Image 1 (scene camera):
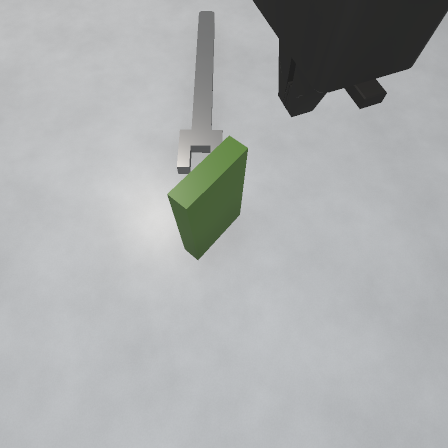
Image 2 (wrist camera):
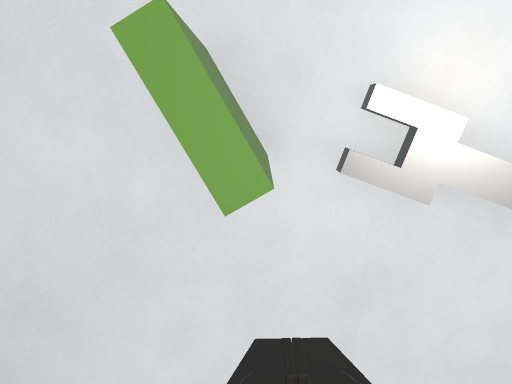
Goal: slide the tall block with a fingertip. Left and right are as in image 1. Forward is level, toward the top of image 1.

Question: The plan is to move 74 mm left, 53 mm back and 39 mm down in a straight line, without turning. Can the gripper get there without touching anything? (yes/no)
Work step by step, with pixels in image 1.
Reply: Path of the gripper's tip: [294, 104] to [176, 211]
Height above the table: 95 mm to 56 mm
After 34 mm, a finger hits the tall block at [247, 148].
Answer: no
